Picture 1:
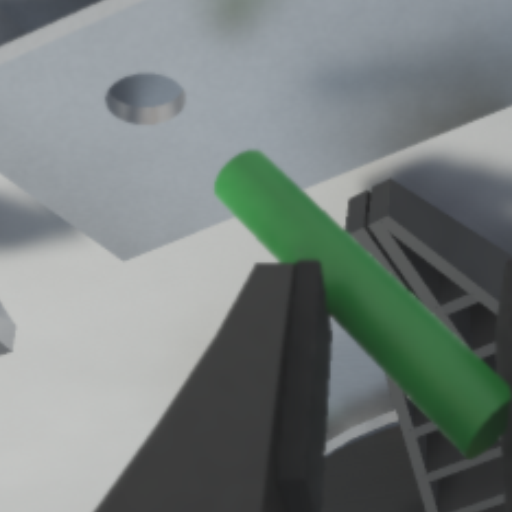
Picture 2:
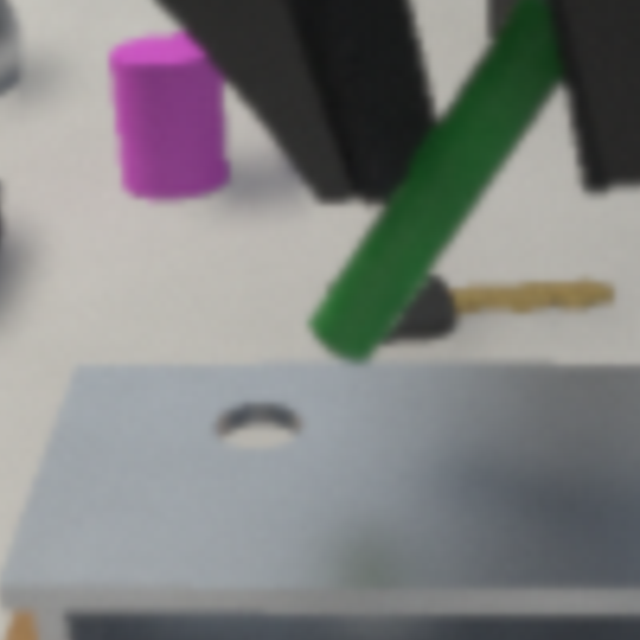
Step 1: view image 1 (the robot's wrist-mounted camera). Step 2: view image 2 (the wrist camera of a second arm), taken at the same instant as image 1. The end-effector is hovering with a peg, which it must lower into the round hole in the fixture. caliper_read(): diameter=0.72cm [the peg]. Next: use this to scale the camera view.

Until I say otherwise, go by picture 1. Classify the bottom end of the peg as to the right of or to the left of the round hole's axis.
right

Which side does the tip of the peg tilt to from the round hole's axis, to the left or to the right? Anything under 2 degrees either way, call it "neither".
left

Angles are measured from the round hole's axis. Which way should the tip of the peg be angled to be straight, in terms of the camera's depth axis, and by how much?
Toward the camera, 9°

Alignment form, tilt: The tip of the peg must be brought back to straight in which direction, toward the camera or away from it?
The tip must be brought back 9° toward the camera.
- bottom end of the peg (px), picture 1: [241, 175]
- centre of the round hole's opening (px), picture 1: [146, 99]
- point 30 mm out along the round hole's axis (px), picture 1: [150, 325]
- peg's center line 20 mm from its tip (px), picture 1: [353, 287]
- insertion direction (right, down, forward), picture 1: [-0.20, -0.74, 0.64]
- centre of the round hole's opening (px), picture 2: [258, 425]
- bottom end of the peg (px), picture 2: [341, 337]
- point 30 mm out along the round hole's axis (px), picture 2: [242, 156]
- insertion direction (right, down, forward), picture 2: [0.06, 0.80, 0.60]
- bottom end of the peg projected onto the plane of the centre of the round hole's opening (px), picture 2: [344, 448]
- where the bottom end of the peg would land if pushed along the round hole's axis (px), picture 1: [232, 92]

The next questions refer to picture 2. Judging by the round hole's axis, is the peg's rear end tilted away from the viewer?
no

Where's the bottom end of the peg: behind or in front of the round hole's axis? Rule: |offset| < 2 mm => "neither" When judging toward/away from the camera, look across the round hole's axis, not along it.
in front

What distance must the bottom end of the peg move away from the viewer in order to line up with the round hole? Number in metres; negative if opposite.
0.0053
